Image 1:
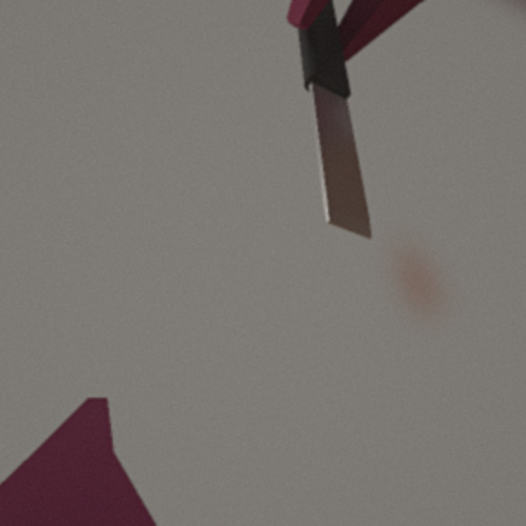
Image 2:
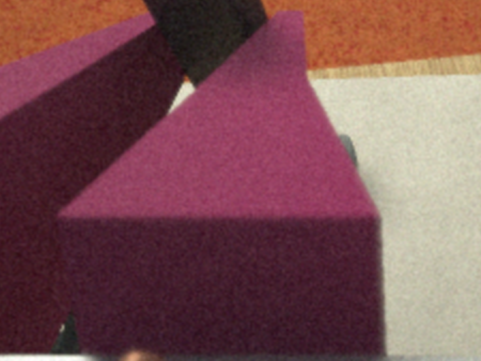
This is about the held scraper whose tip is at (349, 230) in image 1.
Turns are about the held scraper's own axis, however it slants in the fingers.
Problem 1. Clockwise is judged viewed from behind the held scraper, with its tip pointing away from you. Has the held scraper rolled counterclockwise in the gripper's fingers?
No
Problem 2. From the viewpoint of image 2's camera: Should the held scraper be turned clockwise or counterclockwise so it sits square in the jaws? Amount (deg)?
Counterclockwise, 12°
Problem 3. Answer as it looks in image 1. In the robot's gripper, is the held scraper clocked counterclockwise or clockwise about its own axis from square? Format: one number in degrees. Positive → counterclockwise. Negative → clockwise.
+12
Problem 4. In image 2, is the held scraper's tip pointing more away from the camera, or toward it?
Away
